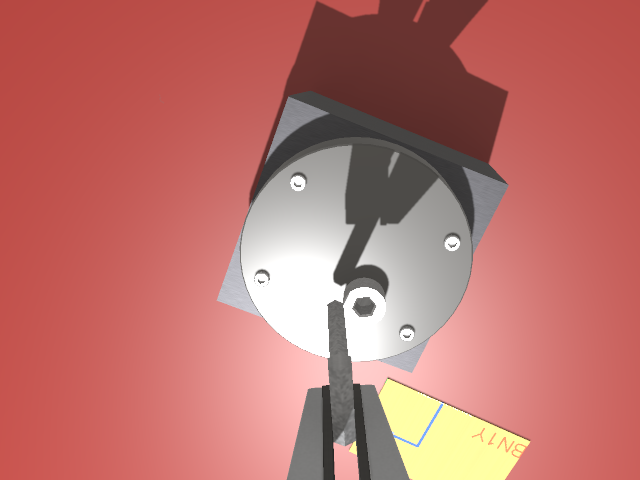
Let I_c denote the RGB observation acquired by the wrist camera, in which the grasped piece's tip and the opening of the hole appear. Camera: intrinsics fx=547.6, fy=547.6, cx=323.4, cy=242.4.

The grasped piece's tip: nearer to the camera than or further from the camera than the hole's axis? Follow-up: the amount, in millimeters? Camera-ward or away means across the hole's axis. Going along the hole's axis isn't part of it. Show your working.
Tip at (335, 307), hole at (364, 307)
Gap along the axis ≈ 2.2 mm
Pushed straight in, it lands at (335, 304)
Its miss has a component of 1.5 px nearer to the camera
Scale that way ≈ 2.43 px/mm
Offset = 1.5 / 2.43 = 0.6 mm
Answer: 0.6 mm nearer

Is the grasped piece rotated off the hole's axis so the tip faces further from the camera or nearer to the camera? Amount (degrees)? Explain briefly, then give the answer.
Tip at (335, 307)
50 mm back along its center line: (341, 398)
If it were straight, that would be at (328, 384)
The difference has a component of 14.1 px further from the camera
At about 3.01 px/mm, that's 14.1 / 3.01 = 4.7 mm
Its rear end leans asin(4.7 / 50) = 5° that way, so its tip points nearer to the camera
Answer: 5° nearer

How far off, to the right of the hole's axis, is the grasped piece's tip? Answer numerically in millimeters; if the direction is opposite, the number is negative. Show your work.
Tip at (335, 307), hole at (364, 307)
Gap along the axis ≈ 2.2 mm
Pushed straight in, it lands at (335, 304)
Its miss has a component of 28.7 px to the left
Scale that way ≈ 2.69 px/mm
Offset = 28.7 / 2.69 = 10.7 mm
Answer: -10.7

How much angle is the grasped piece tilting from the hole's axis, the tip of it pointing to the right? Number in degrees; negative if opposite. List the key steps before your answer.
Tip at (335, 307)
50 mm back along its center line: (341, 398)
If it were straight, that would be at (328, 384)
The difference has a component of 13.6 px to the right
At about 3.51 px/mm, that's 13.6 / 3.51 = 3.9 mm
Its rear end leans asin(3.9 / 50) = 4° that way, so its tip points to the left
Answer: -4

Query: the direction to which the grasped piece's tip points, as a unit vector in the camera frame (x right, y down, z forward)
[-0.02, -0.41, 0.91]

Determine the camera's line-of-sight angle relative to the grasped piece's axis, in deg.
31

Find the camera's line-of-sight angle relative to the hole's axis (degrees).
26

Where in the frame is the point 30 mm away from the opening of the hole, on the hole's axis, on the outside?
(365, 348)
